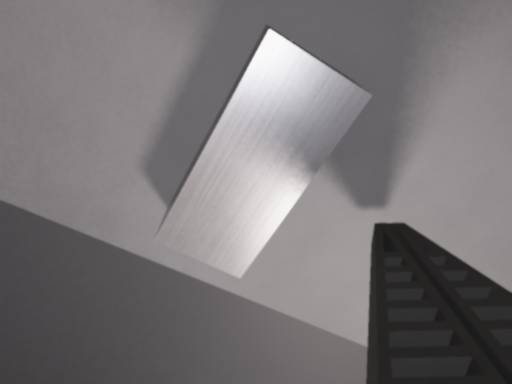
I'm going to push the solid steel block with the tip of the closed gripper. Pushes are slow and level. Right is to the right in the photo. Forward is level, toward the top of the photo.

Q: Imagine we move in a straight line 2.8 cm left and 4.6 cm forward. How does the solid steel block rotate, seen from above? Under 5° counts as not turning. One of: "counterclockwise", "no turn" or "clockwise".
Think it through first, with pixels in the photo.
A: The push goes from (387, 233) to (318, 102).
In the photo, it goes mostly up.
The center of mass is at (252, 161).
The push's line passes right of the center of mass.
Pushing up, right of the center of mass, turns it counterclockwise.
Answer: counterclockwise
